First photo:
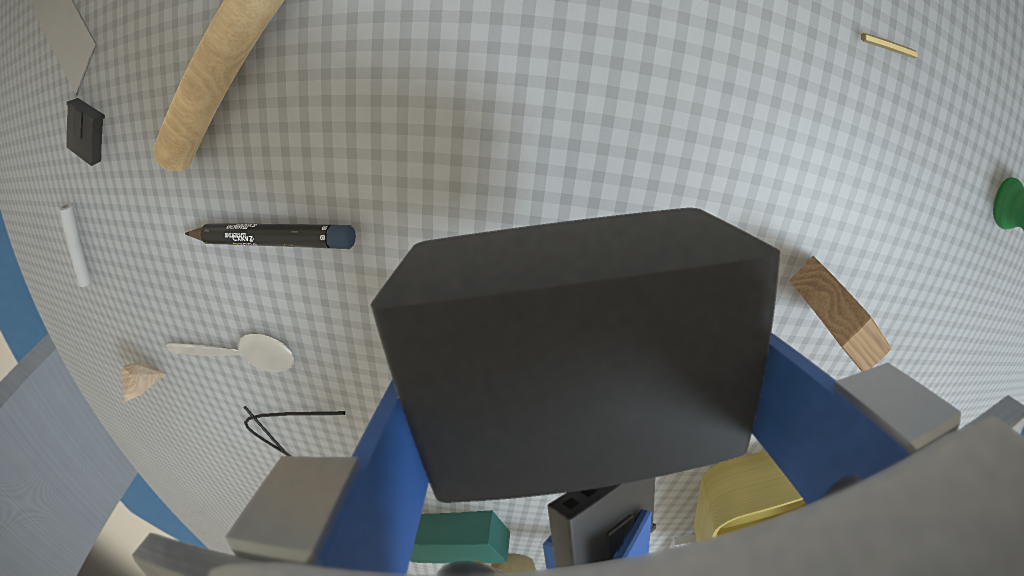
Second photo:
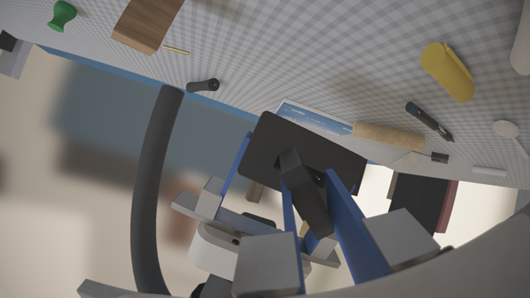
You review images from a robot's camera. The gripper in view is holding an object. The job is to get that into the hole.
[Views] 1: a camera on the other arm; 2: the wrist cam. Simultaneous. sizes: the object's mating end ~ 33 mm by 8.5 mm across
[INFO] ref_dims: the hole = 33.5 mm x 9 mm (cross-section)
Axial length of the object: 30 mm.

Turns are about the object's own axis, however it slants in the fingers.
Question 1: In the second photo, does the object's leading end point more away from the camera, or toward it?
away
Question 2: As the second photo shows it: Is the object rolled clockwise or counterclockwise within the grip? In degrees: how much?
counterclockwise, 20.0°
